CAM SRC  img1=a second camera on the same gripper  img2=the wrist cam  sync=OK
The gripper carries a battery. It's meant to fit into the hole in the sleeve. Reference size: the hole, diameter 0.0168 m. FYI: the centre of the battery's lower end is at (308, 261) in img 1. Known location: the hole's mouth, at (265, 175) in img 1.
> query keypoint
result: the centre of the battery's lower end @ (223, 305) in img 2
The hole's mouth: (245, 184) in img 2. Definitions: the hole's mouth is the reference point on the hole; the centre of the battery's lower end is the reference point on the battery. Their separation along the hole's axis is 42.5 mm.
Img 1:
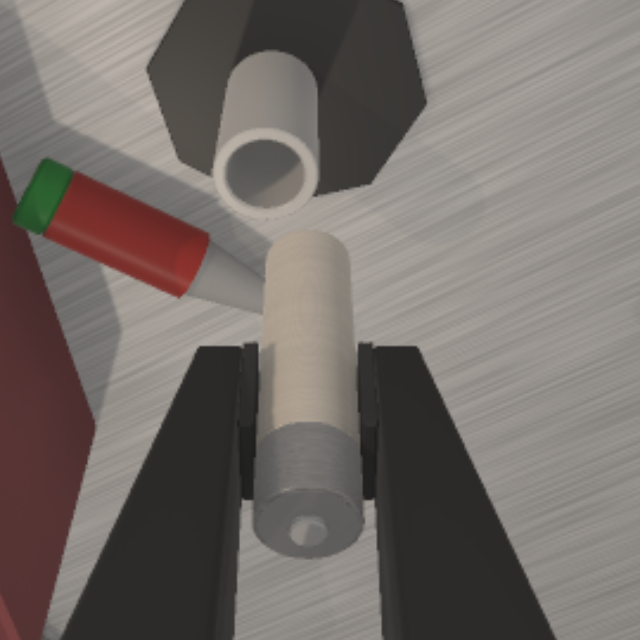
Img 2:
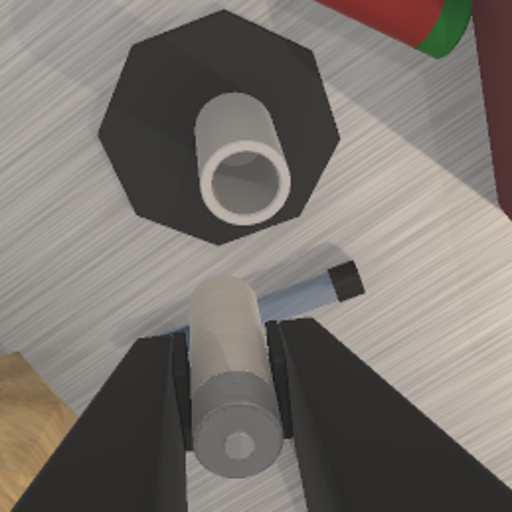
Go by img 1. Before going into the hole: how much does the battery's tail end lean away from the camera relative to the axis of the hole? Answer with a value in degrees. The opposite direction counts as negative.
5
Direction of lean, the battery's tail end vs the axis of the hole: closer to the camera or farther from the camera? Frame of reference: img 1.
farther
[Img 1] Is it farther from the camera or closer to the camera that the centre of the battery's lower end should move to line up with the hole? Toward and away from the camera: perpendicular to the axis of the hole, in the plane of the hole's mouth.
farther
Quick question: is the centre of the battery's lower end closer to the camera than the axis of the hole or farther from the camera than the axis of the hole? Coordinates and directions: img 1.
closer
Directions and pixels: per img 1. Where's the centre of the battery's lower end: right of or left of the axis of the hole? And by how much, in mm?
8.7 mm right
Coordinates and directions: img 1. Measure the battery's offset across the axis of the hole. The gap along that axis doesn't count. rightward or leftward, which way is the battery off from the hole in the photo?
rightward
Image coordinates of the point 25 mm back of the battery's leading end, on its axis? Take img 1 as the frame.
(308, 374)
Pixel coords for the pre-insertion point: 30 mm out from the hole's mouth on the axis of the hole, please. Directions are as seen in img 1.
(258, 259)
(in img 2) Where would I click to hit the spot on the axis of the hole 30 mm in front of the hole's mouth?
(257, 237)
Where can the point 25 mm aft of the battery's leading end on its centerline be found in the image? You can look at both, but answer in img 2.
(229, 364)
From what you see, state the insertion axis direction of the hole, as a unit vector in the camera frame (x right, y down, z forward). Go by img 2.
[-0.11, -0.51, 0.85]
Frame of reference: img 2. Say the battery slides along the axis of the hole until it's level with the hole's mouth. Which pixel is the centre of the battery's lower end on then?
(212, 220)
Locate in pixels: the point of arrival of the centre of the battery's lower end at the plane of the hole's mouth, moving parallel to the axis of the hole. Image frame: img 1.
(308, 140)
